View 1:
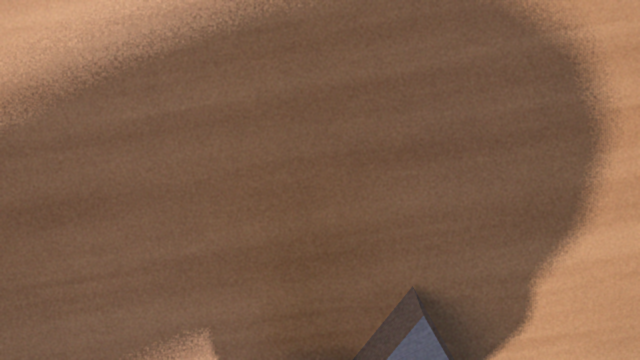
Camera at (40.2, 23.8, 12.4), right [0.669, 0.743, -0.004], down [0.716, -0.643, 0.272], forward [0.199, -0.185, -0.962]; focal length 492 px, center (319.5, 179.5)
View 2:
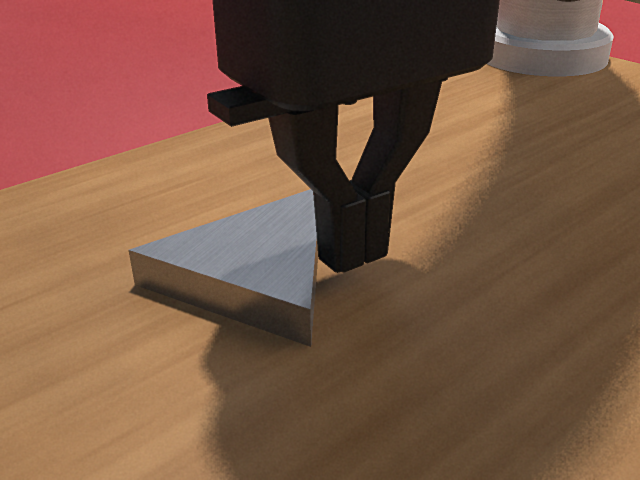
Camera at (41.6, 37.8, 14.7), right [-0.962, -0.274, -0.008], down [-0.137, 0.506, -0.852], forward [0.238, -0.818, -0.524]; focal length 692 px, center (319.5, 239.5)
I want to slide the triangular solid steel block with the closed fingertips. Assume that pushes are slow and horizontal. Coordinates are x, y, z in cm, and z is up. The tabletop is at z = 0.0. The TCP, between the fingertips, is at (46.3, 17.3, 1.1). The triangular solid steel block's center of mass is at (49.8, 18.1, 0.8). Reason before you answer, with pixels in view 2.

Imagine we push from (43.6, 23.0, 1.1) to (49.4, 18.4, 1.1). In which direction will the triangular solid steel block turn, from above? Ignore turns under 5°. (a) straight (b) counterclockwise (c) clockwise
Center of mass: (255, 260)
Path: (400, 374) to (263, 258)
The line of the push goes through the center of mass.
The fingertip meets that side 52° from head-on, so it slides along it, and the force ends up left of the center of mass.
That turns it clockwise.
Answer: c
